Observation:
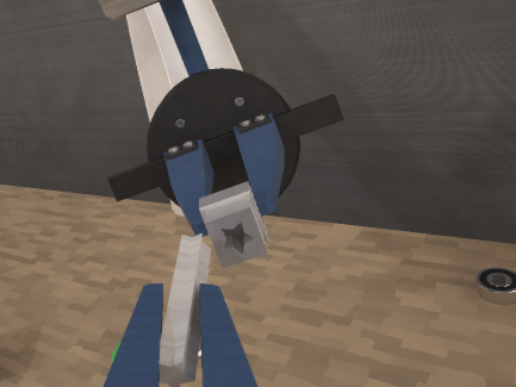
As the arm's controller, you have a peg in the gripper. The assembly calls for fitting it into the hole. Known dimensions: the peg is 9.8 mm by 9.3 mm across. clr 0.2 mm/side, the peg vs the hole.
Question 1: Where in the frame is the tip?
(194, 245)

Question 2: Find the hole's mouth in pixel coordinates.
(236, 238)

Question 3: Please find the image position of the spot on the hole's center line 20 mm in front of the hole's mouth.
(240, 265)

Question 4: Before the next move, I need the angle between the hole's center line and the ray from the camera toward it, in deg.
20.6

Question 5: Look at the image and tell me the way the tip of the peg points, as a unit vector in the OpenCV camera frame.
[0.13, -0.40, 0.91]

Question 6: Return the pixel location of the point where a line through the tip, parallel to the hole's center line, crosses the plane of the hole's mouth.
(194, 242)

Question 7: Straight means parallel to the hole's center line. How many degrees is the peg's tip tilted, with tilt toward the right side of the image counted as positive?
5.2°

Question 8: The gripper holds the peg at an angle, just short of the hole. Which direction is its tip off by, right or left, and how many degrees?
Right, 5.2 degrees

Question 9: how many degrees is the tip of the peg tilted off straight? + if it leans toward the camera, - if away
+15.7°

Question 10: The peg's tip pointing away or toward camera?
toward

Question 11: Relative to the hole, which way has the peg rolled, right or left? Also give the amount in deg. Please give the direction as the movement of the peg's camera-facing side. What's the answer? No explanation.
12.8° right

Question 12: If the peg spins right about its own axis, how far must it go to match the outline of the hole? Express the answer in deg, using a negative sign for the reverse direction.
-12.8
